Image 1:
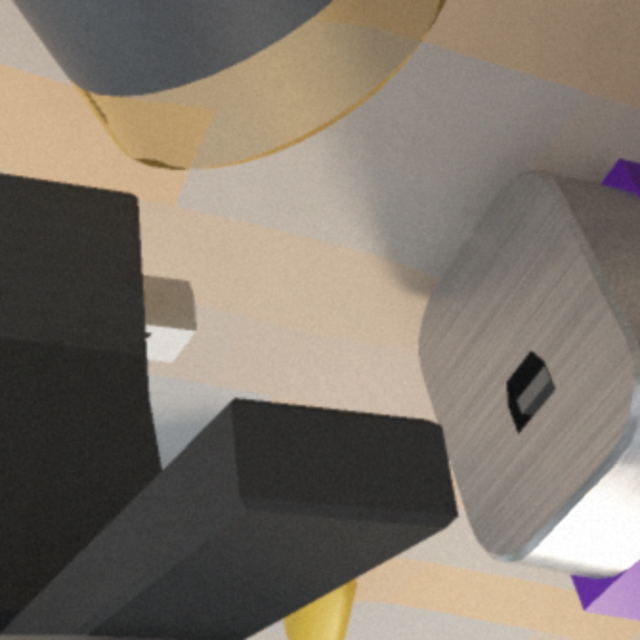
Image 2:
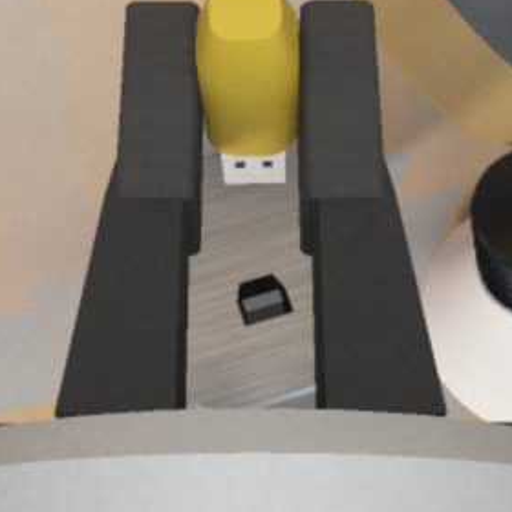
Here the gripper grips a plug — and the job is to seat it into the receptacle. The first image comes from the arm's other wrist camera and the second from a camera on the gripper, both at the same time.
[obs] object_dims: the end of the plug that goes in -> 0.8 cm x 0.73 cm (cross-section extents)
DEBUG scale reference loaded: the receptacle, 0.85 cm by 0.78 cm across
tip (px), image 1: (184, 319)
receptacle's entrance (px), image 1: (527, 388)
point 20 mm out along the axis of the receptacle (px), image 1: (377, 358)
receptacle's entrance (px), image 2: (262, 298)
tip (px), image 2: (255, 159)
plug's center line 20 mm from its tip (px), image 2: (250, 81)
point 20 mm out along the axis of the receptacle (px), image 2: (259, 243)
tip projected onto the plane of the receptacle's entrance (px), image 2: (262, 298)
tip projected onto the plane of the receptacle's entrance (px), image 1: (527, 388)

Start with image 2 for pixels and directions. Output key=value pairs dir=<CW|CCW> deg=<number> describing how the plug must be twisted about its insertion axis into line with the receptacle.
dir=CCW deg=17.3

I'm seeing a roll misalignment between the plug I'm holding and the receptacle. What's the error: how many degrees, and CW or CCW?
17.3° CW

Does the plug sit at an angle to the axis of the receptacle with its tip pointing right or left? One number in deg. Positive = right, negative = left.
0.4

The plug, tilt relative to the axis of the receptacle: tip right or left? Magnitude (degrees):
0.4° right

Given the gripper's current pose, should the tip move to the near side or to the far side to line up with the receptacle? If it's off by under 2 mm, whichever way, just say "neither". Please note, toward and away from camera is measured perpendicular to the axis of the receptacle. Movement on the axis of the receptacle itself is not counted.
neither

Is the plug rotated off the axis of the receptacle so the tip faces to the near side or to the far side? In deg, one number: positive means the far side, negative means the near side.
4.2

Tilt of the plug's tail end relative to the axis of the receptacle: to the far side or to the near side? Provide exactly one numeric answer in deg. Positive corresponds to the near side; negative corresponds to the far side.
4.2

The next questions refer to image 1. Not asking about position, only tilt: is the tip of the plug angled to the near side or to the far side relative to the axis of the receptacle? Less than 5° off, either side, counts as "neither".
neither

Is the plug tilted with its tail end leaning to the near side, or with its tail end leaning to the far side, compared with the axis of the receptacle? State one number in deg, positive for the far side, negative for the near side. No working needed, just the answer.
-2.0
